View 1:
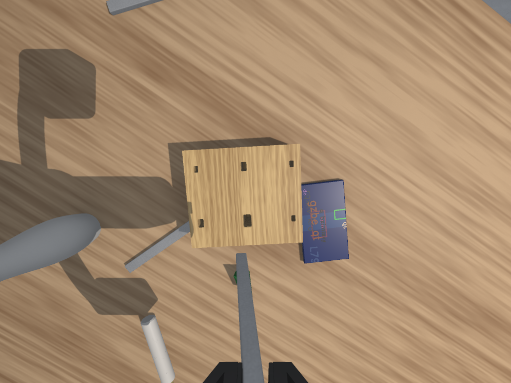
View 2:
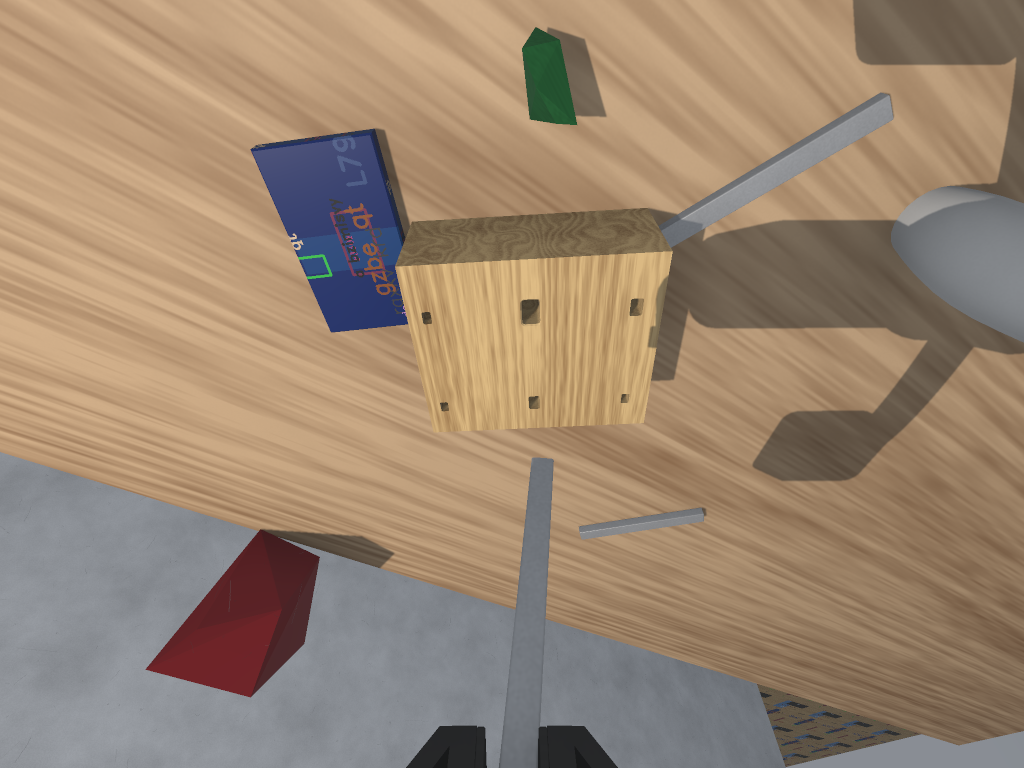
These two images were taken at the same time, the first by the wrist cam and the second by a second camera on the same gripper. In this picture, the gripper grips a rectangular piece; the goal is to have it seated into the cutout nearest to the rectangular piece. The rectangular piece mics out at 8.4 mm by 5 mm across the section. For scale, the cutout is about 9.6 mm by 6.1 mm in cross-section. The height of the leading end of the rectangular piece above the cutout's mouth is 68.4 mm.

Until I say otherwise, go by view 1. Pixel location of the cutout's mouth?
(247, 220)
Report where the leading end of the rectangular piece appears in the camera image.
(241, 260)
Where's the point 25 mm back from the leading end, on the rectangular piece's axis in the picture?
(244, 295)
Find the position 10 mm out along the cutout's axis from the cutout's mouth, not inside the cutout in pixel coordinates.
(246, 224)
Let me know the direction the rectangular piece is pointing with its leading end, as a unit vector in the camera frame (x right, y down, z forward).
[-0.11, -0.26, 0.96]
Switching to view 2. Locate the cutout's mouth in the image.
(531, 312)
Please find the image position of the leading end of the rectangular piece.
(542, 471)
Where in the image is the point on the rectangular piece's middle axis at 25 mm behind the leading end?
(534, 566)
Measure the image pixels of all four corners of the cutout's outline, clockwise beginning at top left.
(521, 300), (539, 299), (540, 324), (522, 325)
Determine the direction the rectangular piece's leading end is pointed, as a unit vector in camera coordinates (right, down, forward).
[0.11, -0.56, 0.82]
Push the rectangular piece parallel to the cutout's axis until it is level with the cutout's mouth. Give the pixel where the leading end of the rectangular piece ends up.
(531, 310)
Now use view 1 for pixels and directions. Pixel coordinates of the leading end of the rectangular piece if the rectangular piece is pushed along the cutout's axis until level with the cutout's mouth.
(247, 222)
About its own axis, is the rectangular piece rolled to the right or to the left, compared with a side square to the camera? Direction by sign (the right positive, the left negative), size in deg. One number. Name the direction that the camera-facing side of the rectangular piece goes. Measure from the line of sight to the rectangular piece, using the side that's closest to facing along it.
4
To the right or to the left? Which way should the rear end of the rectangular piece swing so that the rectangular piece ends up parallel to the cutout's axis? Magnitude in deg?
7° left
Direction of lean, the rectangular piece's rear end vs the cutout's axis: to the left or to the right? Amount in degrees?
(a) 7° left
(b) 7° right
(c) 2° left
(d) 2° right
b
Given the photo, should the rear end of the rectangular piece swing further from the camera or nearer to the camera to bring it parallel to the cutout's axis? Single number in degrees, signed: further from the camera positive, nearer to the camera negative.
-5
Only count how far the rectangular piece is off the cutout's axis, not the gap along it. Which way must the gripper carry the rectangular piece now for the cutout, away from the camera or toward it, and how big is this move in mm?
Toward the camera, 0.9 mm.
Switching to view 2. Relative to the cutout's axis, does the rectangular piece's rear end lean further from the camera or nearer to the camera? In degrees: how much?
7° nearer
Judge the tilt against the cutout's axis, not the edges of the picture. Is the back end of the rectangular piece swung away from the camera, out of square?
No
